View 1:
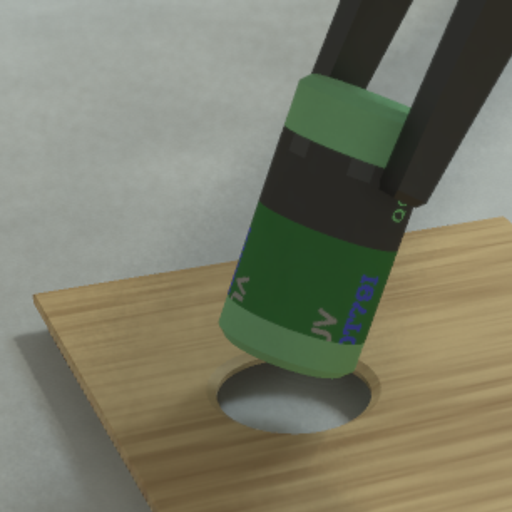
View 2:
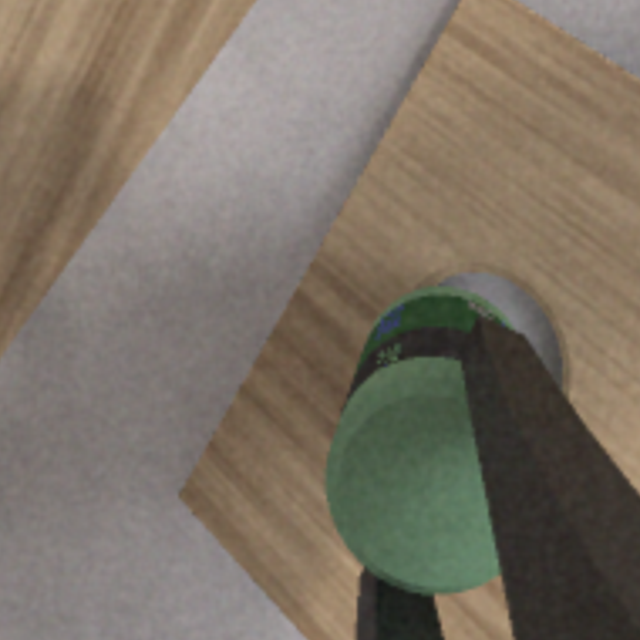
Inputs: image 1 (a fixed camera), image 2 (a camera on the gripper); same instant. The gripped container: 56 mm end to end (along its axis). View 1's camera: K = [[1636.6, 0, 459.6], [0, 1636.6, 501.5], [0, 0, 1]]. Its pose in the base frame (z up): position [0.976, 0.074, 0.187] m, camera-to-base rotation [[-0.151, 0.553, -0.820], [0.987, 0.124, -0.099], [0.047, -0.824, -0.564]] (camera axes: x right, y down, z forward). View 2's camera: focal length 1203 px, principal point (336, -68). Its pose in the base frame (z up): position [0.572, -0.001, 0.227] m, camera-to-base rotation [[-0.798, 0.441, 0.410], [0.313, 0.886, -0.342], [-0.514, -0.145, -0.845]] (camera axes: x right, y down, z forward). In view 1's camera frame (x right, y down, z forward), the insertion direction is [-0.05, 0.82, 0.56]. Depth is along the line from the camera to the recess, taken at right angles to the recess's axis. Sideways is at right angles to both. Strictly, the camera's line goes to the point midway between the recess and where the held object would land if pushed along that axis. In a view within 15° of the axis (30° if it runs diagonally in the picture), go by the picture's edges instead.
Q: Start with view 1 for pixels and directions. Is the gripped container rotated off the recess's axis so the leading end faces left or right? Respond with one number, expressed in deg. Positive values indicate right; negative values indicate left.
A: -19
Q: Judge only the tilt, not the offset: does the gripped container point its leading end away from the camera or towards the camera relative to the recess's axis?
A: towards
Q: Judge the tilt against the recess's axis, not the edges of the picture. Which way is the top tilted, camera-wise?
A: Away from the camera.
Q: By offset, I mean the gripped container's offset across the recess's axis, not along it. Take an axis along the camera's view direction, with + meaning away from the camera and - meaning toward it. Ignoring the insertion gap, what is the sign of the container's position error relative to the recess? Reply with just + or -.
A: -
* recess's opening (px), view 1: (294, 387)
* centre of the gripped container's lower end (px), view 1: (284, 353)
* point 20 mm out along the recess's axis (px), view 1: (293, 304)
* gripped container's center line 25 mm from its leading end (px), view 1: (323, 241)
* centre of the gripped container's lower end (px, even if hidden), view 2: (444, 365)
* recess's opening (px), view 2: (477, 362)
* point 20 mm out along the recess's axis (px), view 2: (430, 380)
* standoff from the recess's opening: 9.3 mm
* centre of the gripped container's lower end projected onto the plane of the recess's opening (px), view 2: (465, 358)
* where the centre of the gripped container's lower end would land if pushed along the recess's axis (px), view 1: (284, 391)
